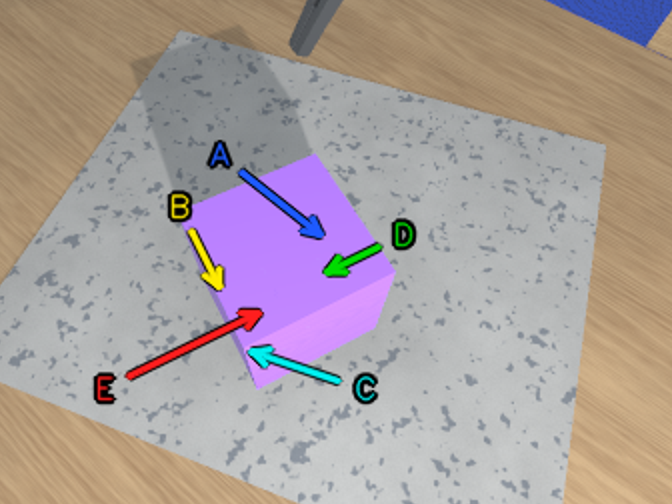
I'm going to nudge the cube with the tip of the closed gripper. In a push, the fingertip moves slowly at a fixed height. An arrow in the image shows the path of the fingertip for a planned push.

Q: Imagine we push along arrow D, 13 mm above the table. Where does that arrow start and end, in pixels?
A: From (378, 247) to (327, 271)

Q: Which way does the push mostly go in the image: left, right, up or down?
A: left

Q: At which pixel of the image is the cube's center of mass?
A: (285, 275)

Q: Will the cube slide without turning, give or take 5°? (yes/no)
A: yes
